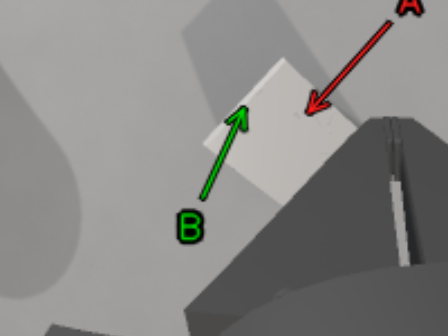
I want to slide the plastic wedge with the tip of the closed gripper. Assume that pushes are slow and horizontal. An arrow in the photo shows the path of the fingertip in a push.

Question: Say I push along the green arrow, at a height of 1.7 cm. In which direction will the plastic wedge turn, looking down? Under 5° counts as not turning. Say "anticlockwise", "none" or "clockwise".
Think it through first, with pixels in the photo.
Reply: The push goes from [202, 198] to [243, 109].
In the photo, it goes mostly up.
The center of mass is at [284, 135].
The push's line passes left of the center of mass.
Pushing up, left of the center of mass, turns it clockwise.
Answer: clockwise
